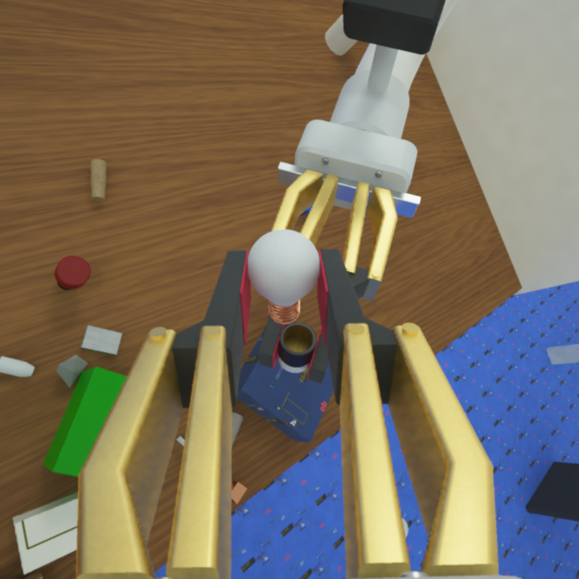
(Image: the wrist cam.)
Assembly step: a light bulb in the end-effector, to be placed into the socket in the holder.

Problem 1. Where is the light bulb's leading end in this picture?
[284, 312]

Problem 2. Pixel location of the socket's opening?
[298, 338]

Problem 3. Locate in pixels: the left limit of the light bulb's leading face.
[269, 311]

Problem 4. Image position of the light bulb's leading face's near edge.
[282, 324]

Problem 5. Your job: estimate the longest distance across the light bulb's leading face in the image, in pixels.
29 px

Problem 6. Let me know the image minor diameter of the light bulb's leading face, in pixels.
24 px

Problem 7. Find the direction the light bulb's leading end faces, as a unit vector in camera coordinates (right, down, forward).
[0.00, 0.63, 0.78]

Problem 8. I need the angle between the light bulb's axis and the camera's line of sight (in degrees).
36°

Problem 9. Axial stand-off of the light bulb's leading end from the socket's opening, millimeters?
24.2 mm

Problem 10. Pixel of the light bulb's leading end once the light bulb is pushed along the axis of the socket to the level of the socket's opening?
[281, 336]

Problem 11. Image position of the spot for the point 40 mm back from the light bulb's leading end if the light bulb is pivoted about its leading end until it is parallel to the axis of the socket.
[289, 259]

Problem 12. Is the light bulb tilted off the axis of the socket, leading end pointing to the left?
no

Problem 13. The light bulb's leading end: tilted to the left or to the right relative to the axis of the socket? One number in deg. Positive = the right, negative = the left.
4

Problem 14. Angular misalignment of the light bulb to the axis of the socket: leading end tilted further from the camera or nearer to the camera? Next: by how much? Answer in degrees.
nearer, 5°
